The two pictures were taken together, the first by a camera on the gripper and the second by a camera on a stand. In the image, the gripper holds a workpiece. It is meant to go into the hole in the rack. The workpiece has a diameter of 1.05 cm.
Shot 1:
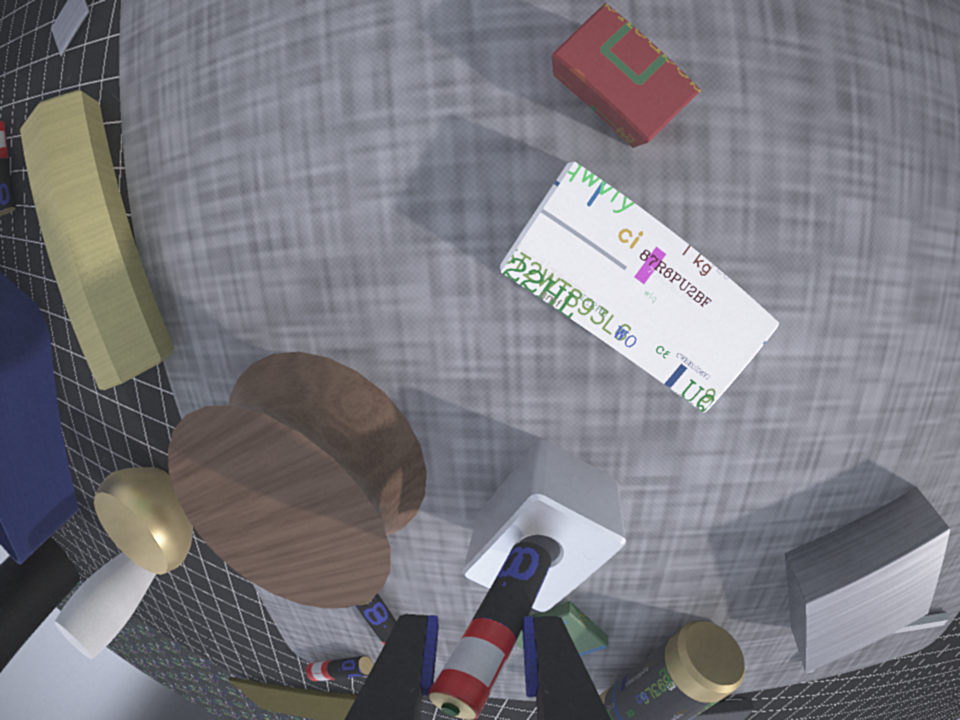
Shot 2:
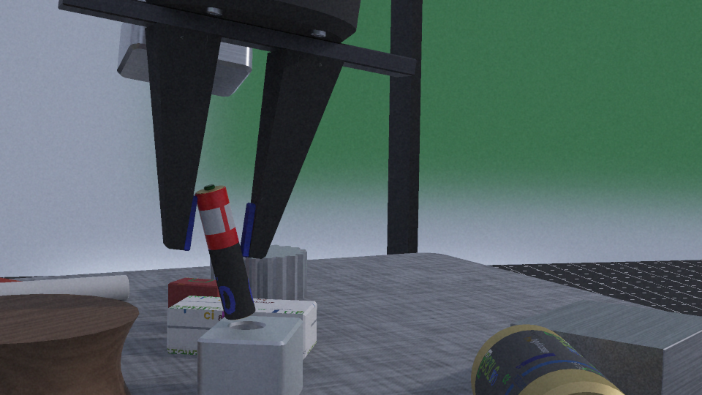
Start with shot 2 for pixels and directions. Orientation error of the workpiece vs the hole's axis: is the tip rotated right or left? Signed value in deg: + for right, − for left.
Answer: 13
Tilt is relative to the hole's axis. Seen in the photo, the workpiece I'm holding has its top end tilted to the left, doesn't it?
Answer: Yes
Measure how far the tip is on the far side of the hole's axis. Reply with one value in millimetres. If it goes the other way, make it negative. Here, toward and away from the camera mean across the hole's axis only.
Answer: 1.6
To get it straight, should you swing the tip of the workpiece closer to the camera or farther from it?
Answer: closer
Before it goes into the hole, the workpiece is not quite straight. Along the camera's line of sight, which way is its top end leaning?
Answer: Toward the camera
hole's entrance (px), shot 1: (538, 552)
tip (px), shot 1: (531, 556)
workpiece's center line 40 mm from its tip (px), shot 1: (461, 690)
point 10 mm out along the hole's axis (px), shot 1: (535, 582)
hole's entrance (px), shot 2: (246, 325)
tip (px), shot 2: (240, 314)
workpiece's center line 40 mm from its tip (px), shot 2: (212, 201)
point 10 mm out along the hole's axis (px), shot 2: (246, 296)
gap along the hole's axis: 3.3 mm
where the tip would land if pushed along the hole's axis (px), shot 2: (240, 324)
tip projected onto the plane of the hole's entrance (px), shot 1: (532, 546)
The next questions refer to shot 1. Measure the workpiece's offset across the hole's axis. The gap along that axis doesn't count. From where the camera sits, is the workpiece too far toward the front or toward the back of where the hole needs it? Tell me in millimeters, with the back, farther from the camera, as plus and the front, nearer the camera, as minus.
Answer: -2.1 mm
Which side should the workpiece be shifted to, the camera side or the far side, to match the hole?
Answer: The far side, 2.1 mm.
